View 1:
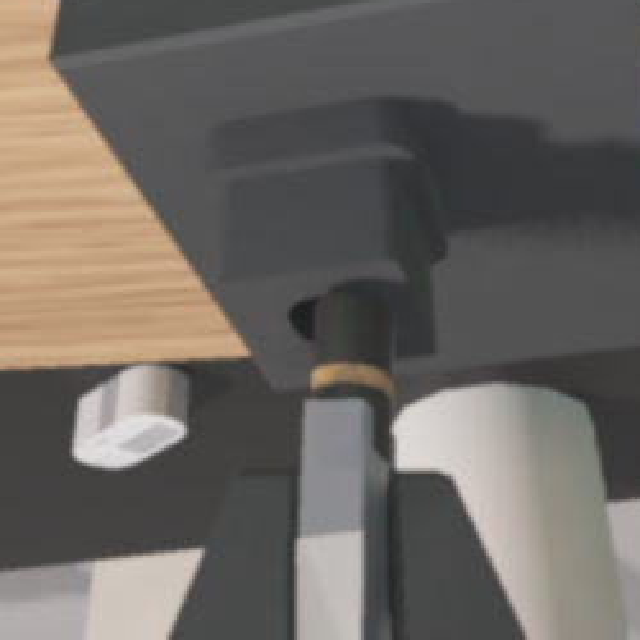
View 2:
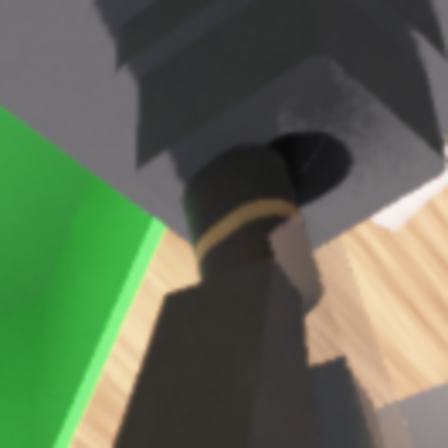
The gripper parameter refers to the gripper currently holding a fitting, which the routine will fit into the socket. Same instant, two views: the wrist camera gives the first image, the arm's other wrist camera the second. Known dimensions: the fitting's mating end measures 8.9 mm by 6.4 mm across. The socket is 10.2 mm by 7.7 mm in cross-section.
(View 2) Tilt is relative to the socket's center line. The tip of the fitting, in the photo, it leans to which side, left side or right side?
left
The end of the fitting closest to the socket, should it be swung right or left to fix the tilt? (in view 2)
It should be swung right.
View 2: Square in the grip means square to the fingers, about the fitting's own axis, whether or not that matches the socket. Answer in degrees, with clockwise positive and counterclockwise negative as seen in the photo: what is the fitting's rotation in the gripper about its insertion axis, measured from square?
-16°
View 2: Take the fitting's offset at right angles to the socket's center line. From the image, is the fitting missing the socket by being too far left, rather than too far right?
Yes
